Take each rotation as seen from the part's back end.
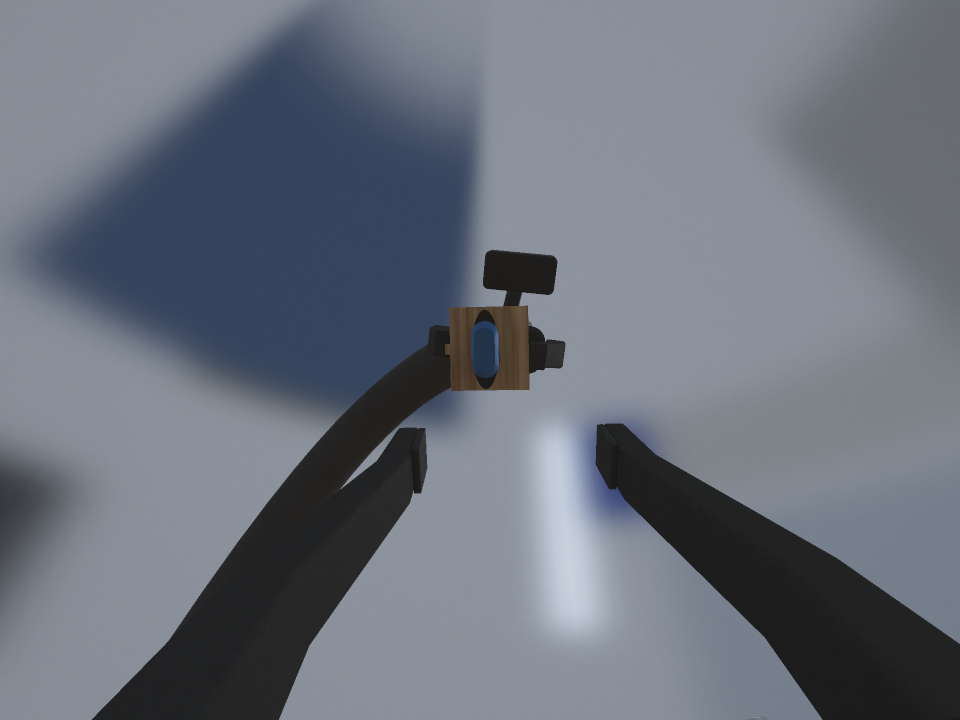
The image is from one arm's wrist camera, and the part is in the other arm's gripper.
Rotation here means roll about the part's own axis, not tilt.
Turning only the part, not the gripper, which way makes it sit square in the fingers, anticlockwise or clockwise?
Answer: anticlockwise
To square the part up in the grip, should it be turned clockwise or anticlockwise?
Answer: anticlockwise
